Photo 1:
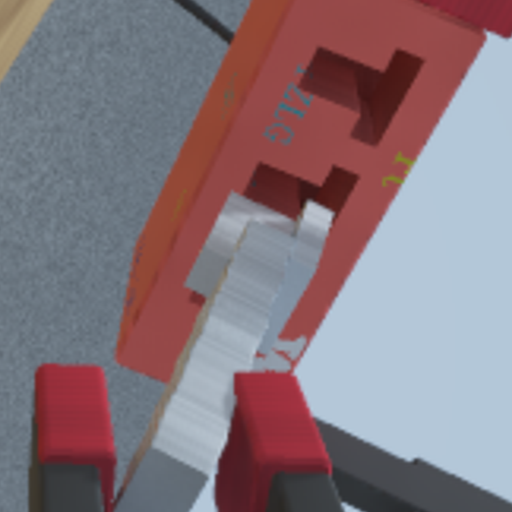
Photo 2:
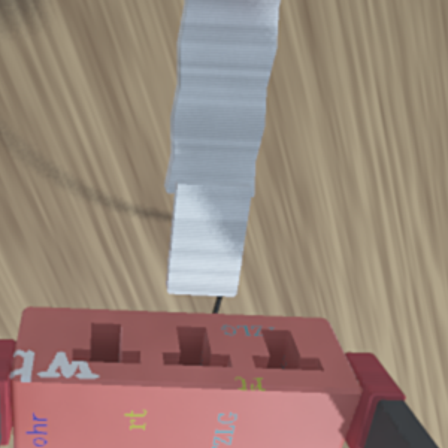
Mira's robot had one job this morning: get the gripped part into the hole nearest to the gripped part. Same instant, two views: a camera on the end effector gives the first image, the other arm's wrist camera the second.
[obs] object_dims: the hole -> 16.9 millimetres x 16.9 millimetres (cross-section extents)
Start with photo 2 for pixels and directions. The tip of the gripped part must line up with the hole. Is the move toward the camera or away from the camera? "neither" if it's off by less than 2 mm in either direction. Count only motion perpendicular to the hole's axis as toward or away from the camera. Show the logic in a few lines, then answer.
Photo 2: tip at (197, 282), hole at (194, 345)
Photo 1: tip at (266, 229), hole at (293, 198)
Let g be the gap along the axis, d the offset away from photo 2's camera, and s the offset to the right in photo 2
s ≈ -1.7 mm
In photo 2 it looks 15.3 mm out along the axis: 0.81 g + 0.58 d = 15.3
In photo 1 it looks 4.9 mm out along the axis: 0.4 g - 0.58 d - 0.71 s = 4.9
Solving: g = 15.7 mm, d = 4.5 mm
So: toward
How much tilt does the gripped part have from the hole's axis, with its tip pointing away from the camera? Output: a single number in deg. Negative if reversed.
-9
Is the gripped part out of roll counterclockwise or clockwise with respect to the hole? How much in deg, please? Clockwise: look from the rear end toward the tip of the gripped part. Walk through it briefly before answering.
Across its tip, its midline runs from (165, 281) to (228, 284)
Matched to the hole, that would run from (166, 281) to (228, 284)
So it's rolled about 0°
So: 0°
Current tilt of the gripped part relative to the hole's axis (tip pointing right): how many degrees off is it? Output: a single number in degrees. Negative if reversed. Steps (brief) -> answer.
Tip at (197, 282)
50 mm back along its center line: (223, 61)
If it were straight, that would be at (229, 68)
The difference has a component of 7.0 px left
At about 4.91 px/mm, that's 7.0 / 4.91 = 1.4 mm
Its rear end leans asin(1.4 / 50) = 2° that way, so its tip points right
So: 2
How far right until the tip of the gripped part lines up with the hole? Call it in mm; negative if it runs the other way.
1.7
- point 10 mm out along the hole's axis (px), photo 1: (294, 222)
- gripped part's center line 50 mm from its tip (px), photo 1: (212, 360)
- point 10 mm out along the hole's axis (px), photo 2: (199, 312)
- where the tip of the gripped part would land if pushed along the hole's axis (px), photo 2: (189, 334)
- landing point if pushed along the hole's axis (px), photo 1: (266, 192)
